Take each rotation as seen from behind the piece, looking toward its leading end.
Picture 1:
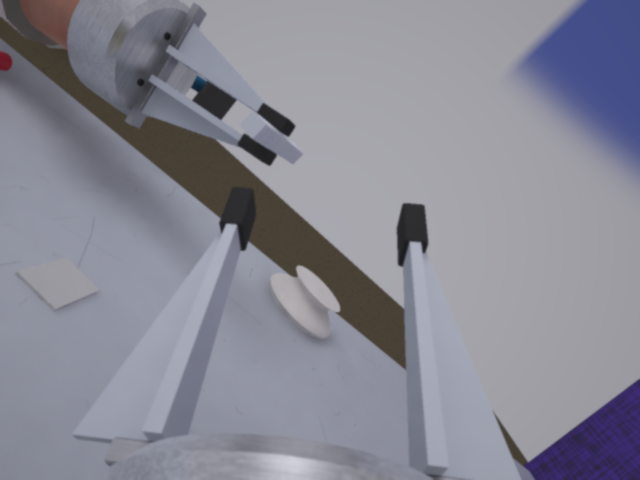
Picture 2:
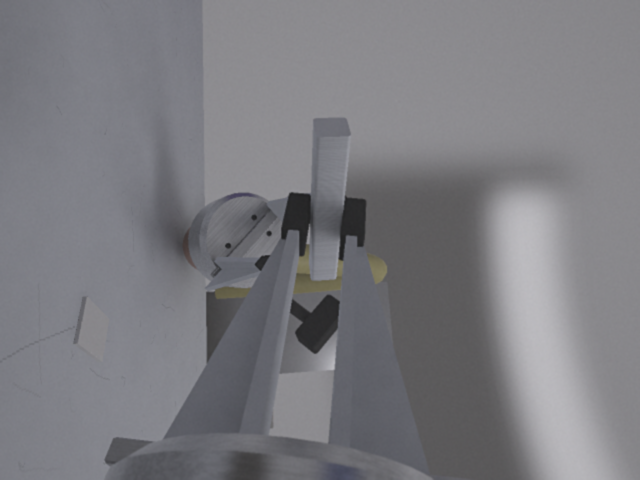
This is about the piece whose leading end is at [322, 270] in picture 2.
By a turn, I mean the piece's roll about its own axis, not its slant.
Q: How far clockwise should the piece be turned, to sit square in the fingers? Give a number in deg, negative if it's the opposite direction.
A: 12
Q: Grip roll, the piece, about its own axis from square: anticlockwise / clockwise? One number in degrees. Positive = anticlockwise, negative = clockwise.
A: 12
